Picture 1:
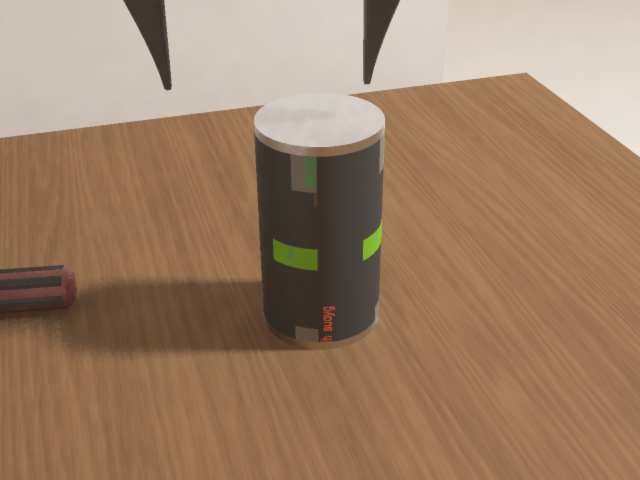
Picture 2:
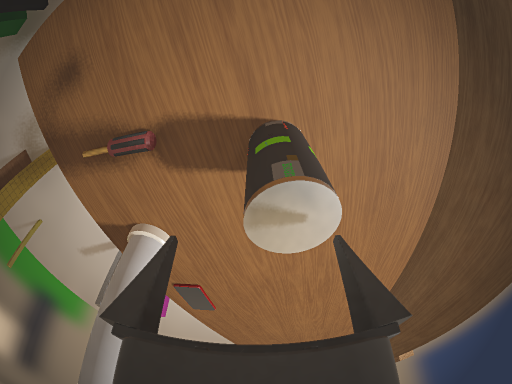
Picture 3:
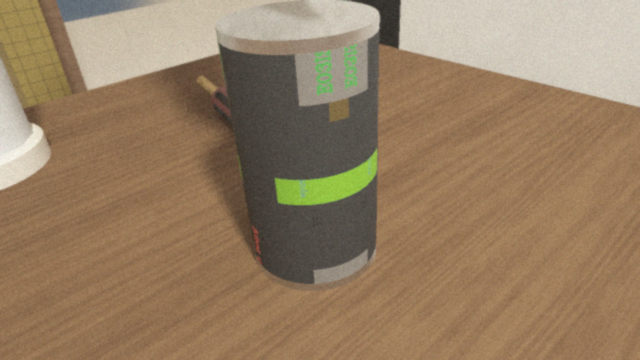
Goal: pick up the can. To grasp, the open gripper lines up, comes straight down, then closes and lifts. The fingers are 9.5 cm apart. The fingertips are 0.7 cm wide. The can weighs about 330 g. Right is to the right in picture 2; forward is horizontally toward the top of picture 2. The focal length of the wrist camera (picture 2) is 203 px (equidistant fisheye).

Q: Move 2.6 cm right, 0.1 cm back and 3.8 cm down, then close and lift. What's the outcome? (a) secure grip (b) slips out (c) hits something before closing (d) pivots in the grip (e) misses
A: a

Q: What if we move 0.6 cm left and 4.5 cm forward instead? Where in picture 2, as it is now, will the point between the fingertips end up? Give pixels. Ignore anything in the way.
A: [241, 172]

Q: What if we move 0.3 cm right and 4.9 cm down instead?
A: [259, 190]

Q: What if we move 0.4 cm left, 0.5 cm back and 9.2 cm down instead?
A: [250, 168]

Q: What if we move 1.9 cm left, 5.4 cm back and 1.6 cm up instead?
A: [230, 302]

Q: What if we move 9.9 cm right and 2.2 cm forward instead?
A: [411, 208]

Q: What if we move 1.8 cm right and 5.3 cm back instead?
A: [279, 283]

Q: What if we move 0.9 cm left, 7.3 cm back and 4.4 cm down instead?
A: [246, 253]

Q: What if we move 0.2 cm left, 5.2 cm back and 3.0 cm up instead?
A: [253, 319]
